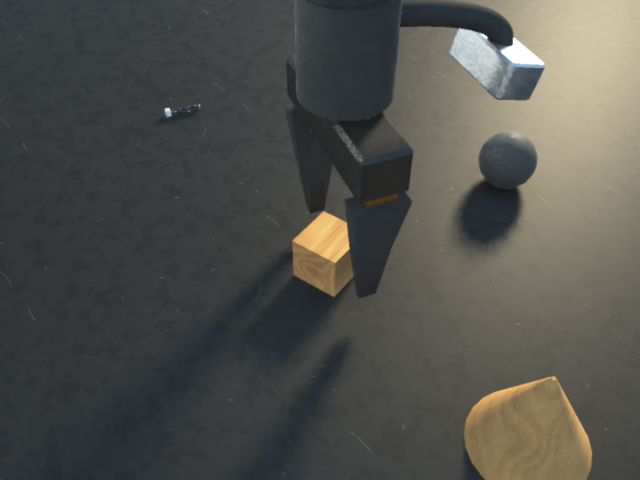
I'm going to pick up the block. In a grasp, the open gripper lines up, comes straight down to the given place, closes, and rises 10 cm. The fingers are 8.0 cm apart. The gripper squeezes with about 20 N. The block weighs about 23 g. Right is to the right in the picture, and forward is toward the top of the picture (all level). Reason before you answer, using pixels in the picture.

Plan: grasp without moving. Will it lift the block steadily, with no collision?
Open fingertips: [317, 212] and [363, 291]
Their height above the table: 1.5 cm
Way in: clear.
The fingers overlap it by 1.7 cm from their tips.
Width at the pads: 4.1 cm
Once gripped, the pads press on it about 10° from head-on.
Weight: about 23 g
Center of mass: [328, 253], 0.9 cm horizontally from the middle of where it's gripped
The pads can hold that.
Answer: Yes
